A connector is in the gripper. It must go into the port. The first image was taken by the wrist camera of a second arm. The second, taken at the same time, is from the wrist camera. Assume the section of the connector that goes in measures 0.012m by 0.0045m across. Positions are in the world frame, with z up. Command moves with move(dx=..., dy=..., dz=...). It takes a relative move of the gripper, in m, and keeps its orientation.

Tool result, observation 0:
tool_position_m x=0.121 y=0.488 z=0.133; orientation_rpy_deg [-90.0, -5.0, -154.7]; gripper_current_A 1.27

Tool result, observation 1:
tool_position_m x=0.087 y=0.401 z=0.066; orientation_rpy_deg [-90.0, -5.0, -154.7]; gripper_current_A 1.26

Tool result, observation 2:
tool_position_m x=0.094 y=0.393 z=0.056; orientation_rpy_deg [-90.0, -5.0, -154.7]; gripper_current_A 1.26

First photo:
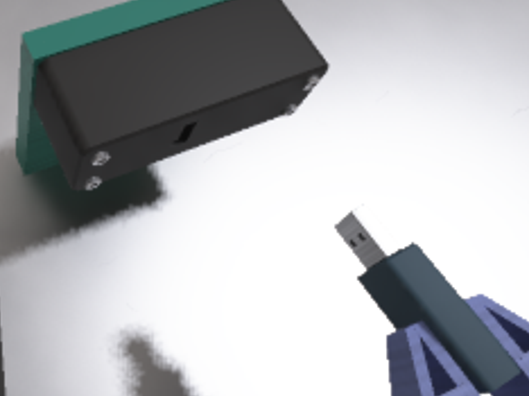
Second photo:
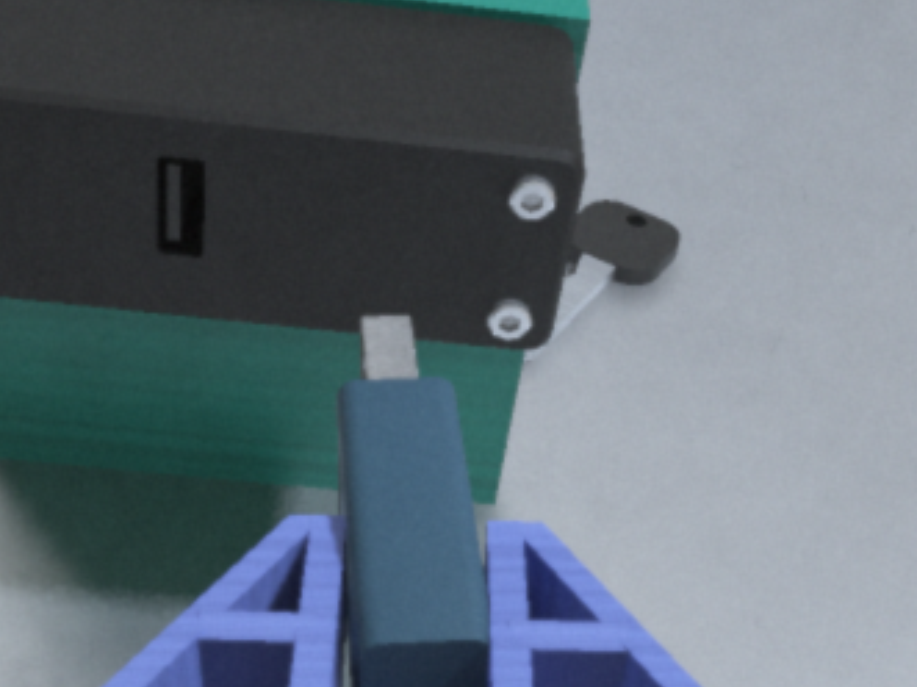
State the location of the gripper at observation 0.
x=0.121 y=0.488 z=0.133
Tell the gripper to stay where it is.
move(dx=0.000, dy=0.000, dz=0.000)
